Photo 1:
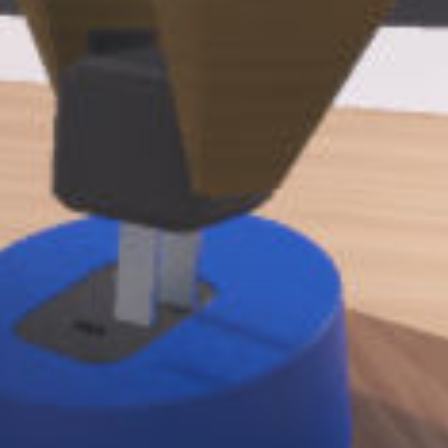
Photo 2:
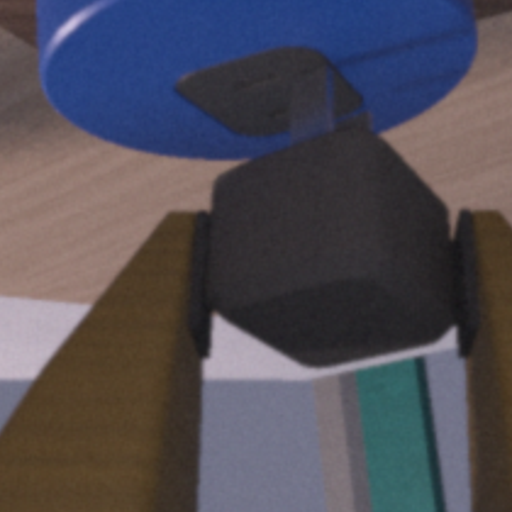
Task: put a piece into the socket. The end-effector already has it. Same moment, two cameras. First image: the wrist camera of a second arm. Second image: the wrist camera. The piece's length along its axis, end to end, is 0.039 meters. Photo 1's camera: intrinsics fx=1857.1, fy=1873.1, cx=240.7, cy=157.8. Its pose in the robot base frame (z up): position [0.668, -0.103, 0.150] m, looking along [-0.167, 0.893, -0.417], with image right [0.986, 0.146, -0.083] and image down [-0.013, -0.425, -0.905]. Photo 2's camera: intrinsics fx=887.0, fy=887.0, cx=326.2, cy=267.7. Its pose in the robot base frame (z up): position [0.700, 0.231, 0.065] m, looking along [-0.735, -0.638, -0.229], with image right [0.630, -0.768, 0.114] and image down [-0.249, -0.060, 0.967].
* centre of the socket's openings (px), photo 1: [115, 308]
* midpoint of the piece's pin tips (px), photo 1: [156, 314]
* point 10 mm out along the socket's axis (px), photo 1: [108, 253]
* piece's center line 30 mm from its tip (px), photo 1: [168, 125]
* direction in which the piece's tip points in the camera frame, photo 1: [-0.07, 0.98, 0.20]
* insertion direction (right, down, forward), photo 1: [0.08, 0.91, 0.42]
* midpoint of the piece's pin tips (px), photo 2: [333, 95]
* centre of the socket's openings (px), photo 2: [274, 97]
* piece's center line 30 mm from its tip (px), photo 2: [333, 266]
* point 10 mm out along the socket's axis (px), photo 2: [280, 156]
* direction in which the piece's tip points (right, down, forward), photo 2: [0.00, -0.89, 0.46]
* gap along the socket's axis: 0.0020 m
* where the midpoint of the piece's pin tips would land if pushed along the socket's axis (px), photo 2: [331, 83]
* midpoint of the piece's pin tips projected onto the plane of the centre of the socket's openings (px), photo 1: [157, 326]
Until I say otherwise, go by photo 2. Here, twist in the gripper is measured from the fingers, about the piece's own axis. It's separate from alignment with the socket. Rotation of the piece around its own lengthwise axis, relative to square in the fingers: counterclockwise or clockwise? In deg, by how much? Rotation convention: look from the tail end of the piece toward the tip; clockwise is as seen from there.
counterclockwise, 31 deg
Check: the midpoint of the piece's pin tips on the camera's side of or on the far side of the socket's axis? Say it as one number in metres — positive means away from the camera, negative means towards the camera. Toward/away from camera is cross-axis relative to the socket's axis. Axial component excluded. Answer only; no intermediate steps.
-0.0025
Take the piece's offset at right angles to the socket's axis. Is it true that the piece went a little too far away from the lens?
No
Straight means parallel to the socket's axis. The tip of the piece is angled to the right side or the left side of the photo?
It is angled to the right side.
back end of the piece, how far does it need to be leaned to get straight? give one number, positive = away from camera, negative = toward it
+15°
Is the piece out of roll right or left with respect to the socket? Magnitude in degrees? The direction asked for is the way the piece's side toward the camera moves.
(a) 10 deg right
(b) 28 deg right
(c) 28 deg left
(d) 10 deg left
d
